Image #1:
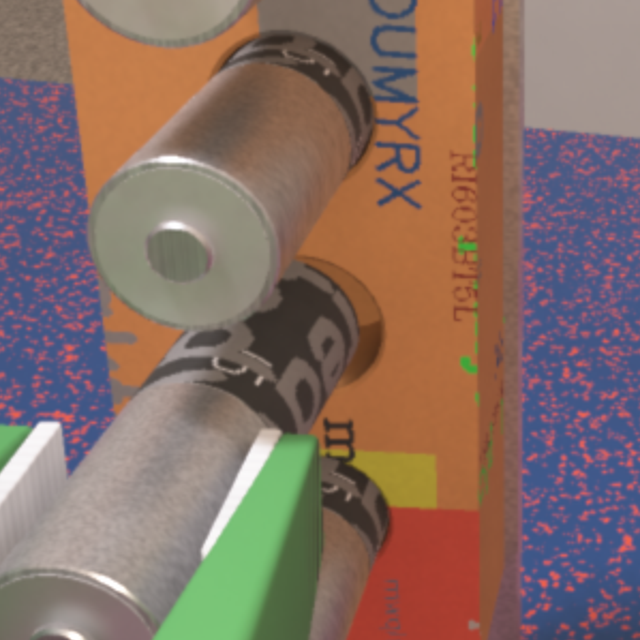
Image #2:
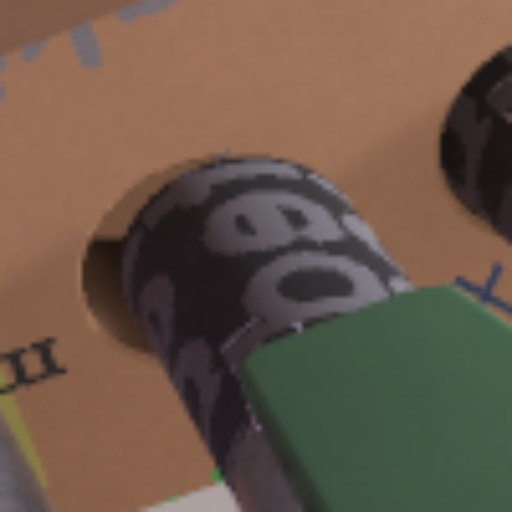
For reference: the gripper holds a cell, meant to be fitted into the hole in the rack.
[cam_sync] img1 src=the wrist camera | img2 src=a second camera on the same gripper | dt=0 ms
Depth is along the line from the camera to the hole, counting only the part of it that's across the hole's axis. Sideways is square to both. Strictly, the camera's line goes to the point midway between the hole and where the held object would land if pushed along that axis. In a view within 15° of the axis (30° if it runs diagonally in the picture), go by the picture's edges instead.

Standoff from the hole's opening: 1.8 mm
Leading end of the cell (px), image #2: [237, 254]
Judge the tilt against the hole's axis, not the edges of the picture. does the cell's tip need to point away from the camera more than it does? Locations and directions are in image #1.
yes
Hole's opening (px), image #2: [204, 264]
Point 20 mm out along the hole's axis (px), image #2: [338, 443]
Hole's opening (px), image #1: [305, 328]
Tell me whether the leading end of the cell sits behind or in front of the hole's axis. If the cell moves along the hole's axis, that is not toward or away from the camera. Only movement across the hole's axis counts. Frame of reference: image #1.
In front
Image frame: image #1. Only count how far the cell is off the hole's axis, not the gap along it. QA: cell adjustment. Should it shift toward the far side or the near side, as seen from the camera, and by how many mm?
Far side, 0.9 mm
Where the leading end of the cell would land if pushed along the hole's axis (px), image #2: [226, 240]
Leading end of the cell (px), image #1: [288, 319]
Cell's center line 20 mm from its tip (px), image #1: [216, 426]
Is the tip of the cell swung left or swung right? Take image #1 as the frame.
It's swung right.
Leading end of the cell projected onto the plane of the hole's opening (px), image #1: [292, 312]
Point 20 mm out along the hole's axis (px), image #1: [252, 423]
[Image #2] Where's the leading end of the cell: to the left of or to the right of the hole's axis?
Right
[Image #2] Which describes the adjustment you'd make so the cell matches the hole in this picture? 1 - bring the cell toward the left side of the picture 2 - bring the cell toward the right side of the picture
1
